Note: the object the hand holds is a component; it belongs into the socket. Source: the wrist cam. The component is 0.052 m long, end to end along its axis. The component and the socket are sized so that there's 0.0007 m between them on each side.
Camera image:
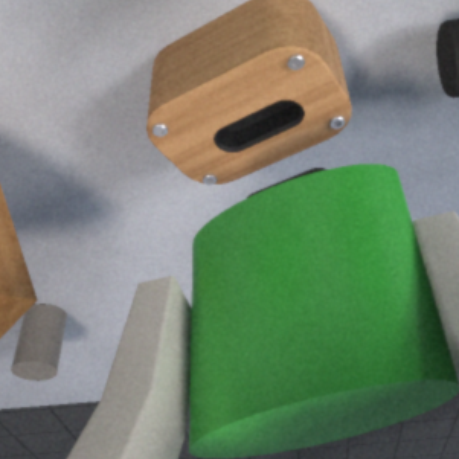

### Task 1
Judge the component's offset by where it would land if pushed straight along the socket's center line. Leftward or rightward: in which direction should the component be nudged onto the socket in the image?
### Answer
Leftward
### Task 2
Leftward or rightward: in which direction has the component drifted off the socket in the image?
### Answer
Rightward
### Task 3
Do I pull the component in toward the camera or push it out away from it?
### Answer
Push it out away from the camera, 2.6 mm.
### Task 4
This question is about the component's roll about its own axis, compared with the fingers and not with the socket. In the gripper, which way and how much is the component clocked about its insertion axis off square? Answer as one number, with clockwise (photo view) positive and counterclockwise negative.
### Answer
-12°
